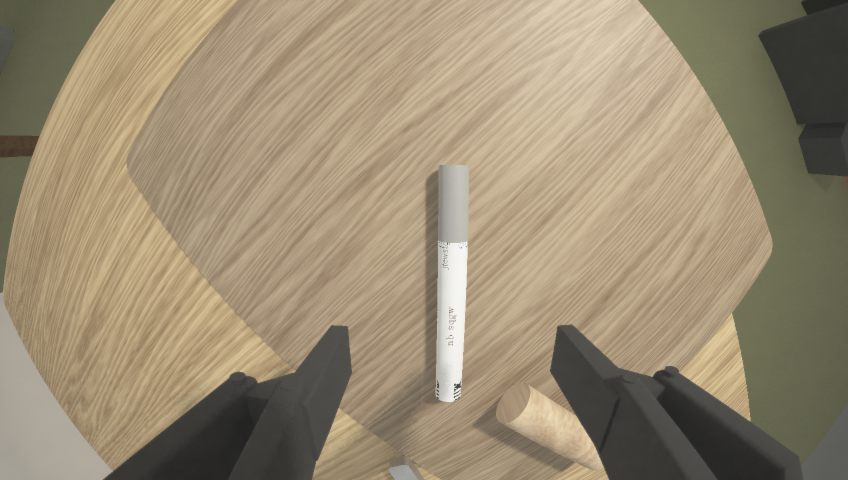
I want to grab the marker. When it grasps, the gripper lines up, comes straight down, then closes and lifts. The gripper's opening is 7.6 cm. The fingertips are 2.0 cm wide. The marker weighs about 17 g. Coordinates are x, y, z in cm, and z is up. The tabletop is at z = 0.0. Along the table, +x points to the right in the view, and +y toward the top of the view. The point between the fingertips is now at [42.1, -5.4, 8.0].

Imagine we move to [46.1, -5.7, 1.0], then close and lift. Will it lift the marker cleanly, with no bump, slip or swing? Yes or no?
No

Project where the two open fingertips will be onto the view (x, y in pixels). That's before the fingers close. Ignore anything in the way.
[448, 297] and [575, 294]

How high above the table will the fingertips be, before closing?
1.0 cm

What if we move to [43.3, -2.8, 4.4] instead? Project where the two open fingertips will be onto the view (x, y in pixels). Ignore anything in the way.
[391, 260] and [559, 261]

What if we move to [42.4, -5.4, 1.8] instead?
[379, 295] and [520, 296]

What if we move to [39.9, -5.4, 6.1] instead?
[309, 326] and [488, 331]

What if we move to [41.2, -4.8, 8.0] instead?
[325, 336] and [533, 338]

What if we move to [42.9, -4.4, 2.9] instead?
[387, 285] and [537, 285]

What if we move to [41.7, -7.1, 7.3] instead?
[347, 378] and [533, 378]

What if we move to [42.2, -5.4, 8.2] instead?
[351, 353] and [557, 352]
